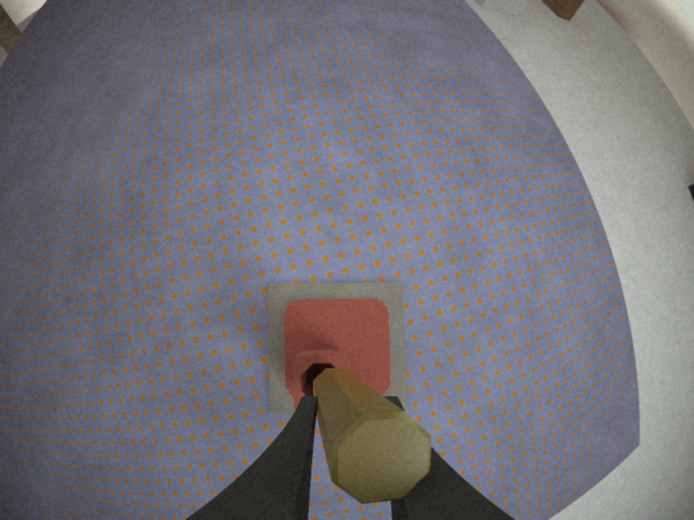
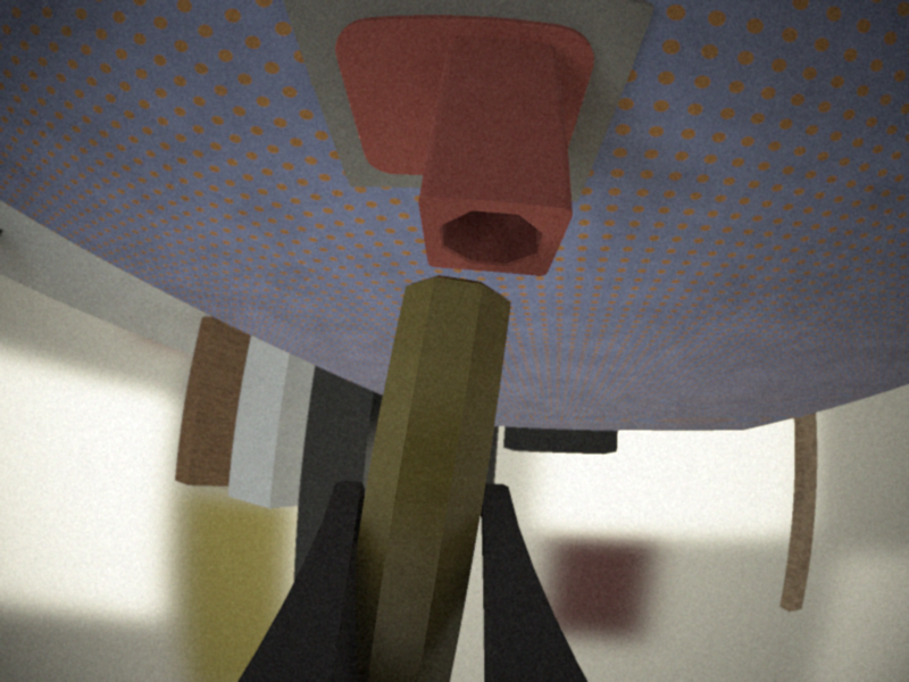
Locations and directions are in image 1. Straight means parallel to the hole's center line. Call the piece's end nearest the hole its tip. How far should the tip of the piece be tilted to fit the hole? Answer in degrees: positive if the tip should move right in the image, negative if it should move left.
+4°

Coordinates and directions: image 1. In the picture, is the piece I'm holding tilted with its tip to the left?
Yes

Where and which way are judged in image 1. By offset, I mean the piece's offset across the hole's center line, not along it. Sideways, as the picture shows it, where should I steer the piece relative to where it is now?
Further left

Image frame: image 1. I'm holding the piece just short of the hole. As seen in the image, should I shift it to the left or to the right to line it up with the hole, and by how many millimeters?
To the left, 6.7 mm

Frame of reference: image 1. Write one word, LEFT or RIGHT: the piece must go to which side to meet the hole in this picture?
LEFT
